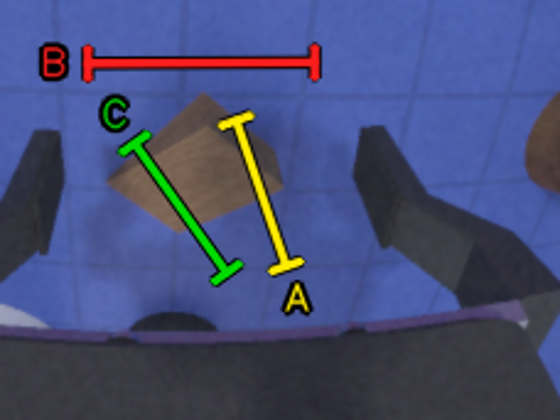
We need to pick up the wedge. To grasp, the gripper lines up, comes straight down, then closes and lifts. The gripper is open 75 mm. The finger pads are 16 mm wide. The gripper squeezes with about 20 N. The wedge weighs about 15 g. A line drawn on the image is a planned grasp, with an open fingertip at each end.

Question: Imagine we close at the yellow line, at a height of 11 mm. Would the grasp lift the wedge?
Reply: No.
